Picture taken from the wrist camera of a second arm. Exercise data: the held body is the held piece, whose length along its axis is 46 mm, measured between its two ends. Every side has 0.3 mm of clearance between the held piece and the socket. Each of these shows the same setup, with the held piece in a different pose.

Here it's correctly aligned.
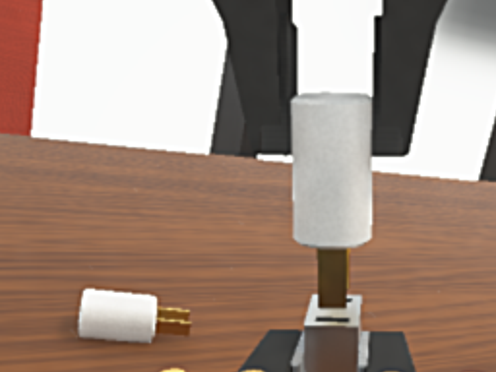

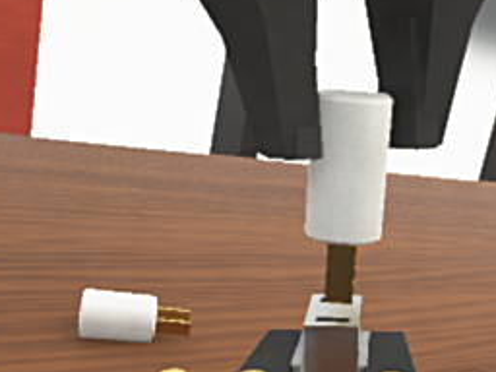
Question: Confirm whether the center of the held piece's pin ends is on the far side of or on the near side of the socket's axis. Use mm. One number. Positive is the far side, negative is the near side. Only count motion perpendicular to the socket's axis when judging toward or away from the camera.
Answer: 1.8
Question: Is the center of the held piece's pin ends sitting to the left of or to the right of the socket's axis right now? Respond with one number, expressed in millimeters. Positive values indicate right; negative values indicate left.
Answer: 1.4
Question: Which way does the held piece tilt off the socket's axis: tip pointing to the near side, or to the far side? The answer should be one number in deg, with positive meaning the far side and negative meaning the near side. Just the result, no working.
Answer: 0
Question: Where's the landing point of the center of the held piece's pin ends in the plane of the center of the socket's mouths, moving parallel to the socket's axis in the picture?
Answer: (340, 306)
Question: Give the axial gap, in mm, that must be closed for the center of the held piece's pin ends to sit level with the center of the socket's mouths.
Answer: 3.1 mm

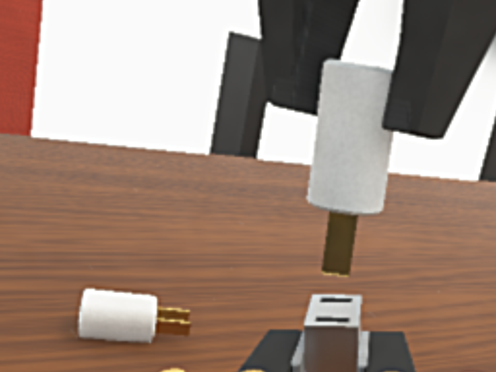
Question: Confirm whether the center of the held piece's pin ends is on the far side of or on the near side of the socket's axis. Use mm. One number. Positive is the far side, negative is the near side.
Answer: 3.1
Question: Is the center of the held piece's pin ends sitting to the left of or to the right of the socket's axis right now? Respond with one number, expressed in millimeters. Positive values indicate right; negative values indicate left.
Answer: 0.6
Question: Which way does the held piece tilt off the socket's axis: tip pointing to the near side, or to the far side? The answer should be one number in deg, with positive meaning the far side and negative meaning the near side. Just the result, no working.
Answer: -1
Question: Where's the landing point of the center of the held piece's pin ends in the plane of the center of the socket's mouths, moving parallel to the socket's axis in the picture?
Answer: (336, 304)
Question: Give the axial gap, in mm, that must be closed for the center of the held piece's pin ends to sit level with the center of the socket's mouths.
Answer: 9.4 mm

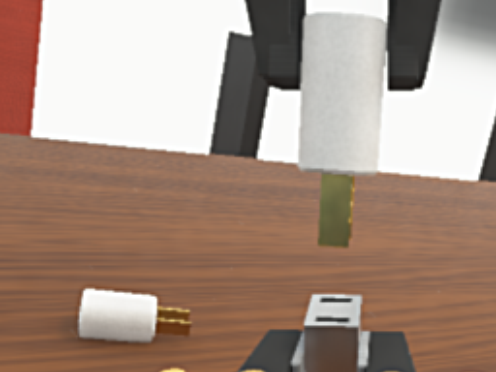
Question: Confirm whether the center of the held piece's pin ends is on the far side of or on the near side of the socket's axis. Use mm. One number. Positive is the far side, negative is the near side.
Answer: -6.8
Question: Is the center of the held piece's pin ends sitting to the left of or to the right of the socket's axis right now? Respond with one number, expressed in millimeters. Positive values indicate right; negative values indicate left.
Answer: 0.3
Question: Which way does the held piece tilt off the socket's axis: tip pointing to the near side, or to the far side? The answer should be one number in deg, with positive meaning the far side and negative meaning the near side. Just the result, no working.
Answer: -8
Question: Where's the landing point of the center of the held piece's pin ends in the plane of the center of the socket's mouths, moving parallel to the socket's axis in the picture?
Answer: (335, 320)
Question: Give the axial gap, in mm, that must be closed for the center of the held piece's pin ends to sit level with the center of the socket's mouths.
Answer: 17.8 mm
